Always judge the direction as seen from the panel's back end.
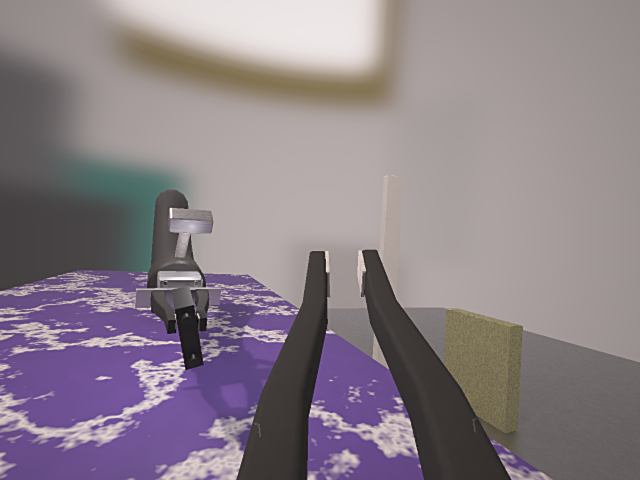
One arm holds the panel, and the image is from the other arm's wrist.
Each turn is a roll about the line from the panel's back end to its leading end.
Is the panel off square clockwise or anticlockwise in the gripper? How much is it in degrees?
Clockwise, 12.4°
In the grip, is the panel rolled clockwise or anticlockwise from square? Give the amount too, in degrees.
Clockwise, 12.4°
